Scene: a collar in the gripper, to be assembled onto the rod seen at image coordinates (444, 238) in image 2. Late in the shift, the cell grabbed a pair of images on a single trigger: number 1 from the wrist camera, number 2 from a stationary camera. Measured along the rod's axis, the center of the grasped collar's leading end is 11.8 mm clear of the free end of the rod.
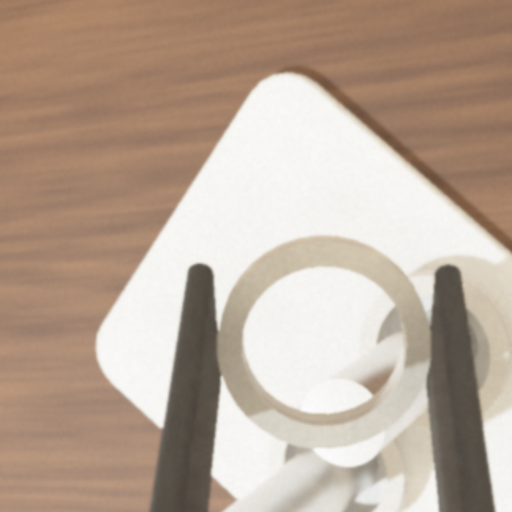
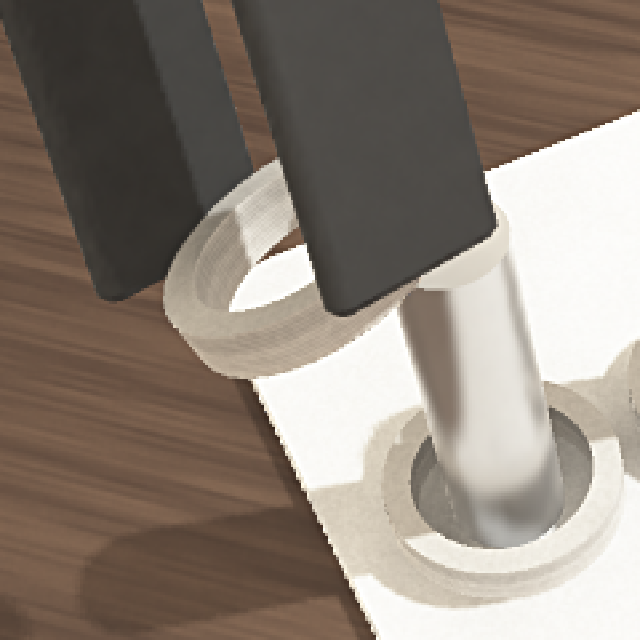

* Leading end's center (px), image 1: [323, 337]
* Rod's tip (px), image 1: [342, 422]
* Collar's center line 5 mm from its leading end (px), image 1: [324, 346]
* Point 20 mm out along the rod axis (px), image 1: [288, 464]
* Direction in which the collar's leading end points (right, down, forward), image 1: [-0.05, -0.31, 0.95]
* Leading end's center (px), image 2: [323, 272]
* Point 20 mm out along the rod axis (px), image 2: [413, 108]
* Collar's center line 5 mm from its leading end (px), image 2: [296, 237]
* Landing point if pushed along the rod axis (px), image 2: [346, 345]
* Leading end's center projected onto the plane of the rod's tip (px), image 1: [354, 319]

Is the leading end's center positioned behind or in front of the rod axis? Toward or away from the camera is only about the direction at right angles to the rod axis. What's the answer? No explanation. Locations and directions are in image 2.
In front

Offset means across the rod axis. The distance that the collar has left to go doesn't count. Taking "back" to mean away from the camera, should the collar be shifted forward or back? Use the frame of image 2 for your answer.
back

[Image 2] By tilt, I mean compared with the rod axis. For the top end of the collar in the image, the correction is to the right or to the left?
right

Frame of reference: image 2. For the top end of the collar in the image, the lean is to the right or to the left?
left

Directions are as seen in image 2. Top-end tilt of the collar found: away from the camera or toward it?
The top end is tilted 18° away from the camera.

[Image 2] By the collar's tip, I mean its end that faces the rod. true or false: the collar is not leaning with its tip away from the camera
true
